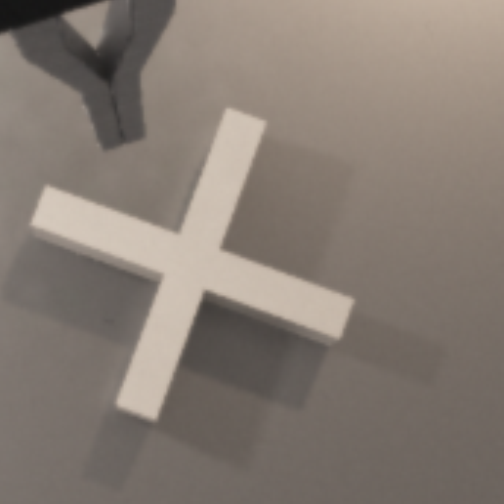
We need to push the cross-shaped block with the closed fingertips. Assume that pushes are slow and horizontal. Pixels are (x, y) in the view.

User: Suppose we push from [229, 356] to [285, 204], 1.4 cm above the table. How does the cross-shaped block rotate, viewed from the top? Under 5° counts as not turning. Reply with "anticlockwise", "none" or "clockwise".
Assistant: anticlockwise
